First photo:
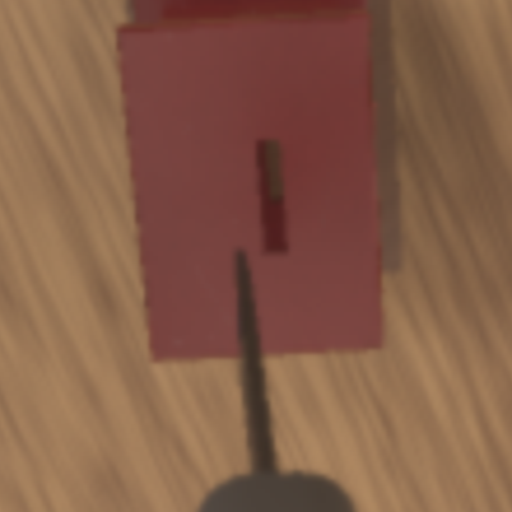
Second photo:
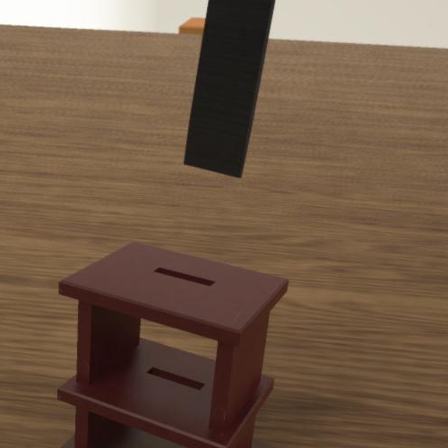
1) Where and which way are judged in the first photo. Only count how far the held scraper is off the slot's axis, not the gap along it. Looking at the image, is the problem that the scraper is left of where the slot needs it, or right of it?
It's left of it.
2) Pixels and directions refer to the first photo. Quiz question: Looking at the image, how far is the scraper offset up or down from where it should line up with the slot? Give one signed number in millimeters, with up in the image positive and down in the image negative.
-5 mm
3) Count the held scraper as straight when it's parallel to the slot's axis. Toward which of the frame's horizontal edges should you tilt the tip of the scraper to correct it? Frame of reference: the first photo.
Toward the bottom edge
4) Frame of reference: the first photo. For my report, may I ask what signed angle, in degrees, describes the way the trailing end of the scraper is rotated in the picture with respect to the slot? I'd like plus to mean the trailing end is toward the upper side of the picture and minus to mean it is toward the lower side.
-3°
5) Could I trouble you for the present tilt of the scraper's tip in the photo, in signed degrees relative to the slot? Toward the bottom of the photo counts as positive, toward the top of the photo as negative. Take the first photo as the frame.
-3°
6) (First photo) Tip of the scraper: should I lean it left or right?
Right.
